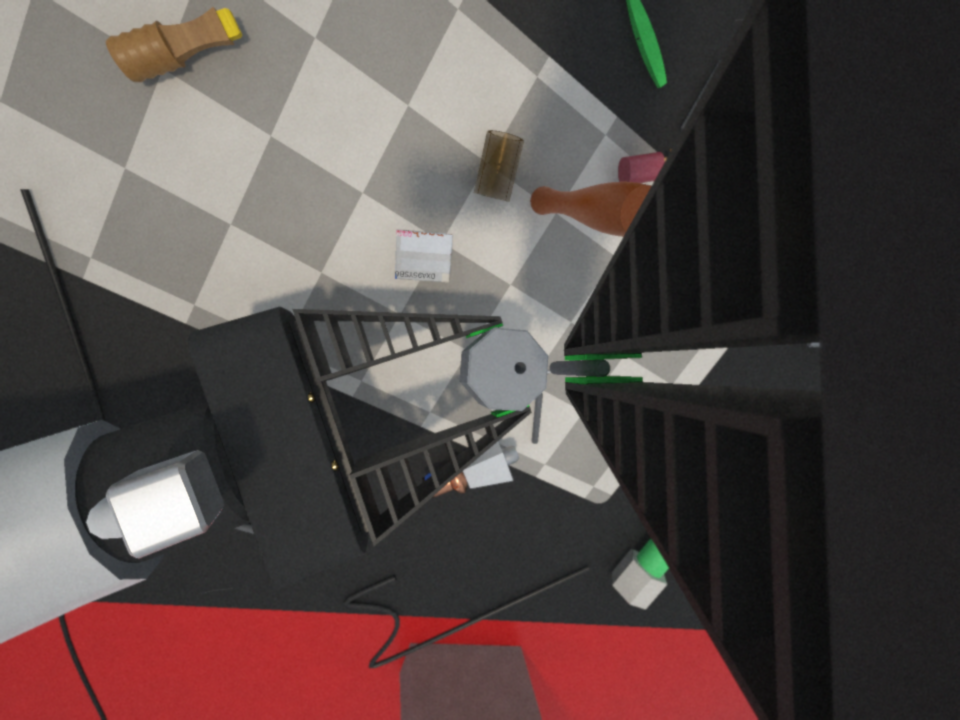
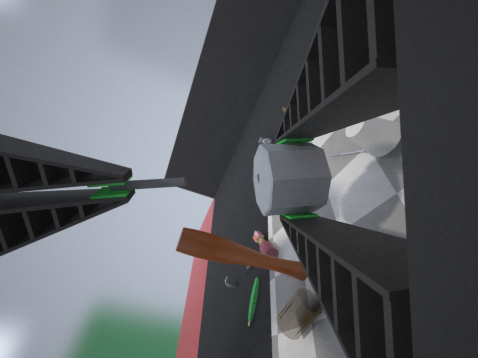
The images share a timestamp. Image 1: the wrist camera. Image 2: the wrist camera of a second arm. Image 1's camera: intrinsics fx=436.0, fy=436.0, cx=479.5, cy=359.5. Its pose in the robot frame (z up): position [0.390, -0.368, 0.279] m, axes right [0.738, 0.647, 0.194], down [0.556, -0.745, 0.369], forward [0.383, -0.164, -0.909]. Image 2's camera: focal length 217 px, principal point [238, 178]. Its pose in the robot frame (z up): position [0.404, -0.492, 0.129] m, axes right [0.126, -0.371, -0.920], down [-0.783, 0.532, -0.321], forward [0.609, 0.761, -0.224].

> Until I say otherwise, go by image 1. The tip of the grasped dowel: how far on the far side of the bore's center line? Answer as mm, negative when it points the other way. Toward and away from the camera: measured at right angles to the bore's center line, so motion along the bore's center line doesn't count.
2.2
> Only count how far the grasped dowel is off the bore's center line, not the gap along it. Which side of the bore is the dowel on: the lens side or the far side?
the far side
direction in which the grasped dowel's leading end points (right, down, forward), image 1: [-0.17, 0.02, 0.99]
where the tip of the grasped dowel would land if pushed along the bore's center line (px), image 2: [257, 177]
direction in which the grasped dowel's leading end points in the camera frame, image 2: [0.99, -0.06, 0.15]
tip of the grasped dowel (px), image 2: [185, 181]
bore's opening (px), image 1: [520, 367]
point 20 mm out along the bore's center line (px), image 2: [226, 180]
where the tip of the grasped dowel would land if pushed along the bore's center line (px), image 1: [524, 367]
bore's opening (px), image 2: [258, 178]
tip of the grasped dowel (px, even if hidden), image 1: [555, 367]
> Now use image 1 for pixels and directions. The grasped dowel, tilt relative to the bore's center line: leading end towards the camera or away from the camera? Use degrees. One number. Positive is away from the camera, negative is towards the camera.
0
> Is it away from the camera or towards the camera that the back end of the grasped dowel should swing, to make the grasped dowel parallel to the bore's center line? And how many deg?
0°
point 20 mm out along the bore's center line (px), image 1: [531, 368]
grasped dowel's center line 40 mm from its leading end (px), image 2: [115, 185]
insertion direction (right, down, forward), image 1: [-0.17, 0.02, 0.99]
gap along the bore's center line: 44.5 mm
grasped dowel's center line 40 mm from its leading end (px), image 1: [599, 368]
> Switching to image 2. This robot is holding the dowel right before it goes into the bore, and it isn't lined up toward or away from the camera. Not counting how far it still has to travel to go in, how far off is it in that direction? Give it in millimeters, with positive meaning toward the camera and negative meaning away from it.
-2.1 mm
